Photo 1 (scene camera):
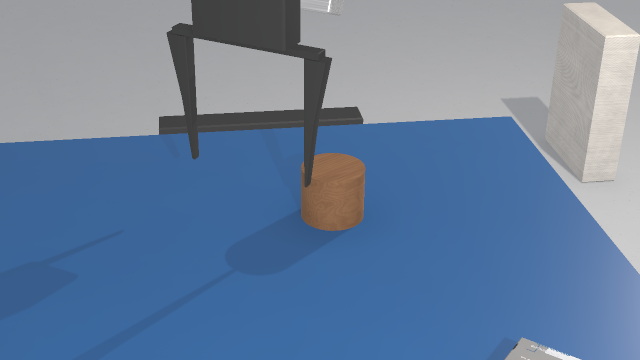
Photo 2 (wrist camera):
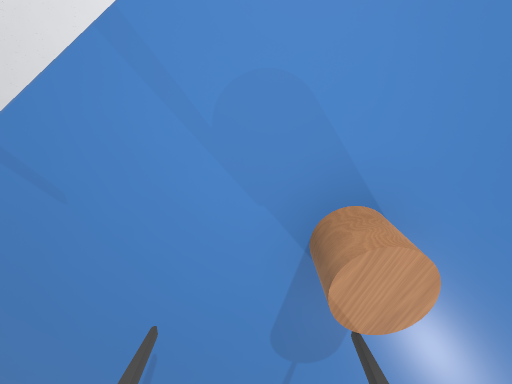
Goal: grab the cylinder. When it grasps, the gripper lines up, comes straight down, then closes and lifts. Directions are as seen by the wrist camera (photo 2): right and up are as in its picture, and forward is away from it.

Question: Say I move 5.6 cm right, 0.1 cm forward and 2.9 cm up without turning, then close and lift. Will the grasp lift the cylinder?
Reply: Yes

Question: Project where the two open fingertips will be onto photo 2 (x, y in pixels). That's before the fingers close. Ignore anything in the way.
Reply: (263, 273) and (456, 275)

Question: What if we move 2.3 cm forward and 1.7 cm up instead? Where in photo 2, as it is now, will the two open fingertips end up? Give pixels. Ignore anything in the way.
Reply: (172, 281) and (337, 283)

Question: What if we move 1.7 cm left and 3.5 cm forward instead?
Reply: (152, 301) and (306, 302)
